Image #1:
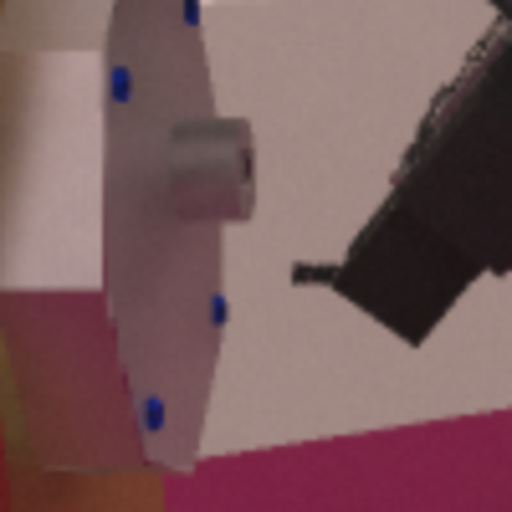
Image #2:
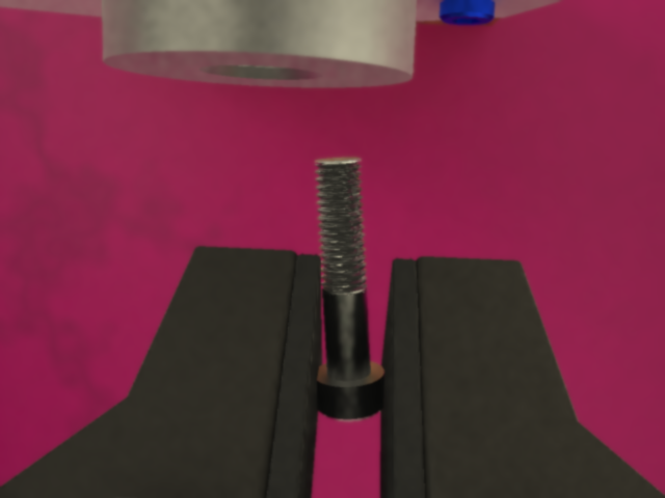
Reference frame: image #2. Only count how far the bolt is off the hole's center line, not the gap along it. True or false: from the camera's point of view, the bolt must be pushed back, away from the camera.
False
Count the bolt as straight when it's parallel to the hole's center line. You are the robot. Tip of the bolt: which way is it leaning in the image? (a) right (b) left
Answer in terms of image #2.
b
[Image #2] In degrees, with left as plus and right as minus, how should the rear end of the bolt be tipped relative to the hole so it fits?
+5°
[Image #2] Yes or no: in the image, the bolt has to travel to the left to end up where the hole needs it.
Yes
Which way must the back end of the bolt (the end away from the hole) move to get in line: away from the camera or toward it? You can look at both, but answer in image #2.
Toward it
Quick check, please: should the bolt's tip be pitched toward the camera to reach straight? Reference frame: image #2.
No
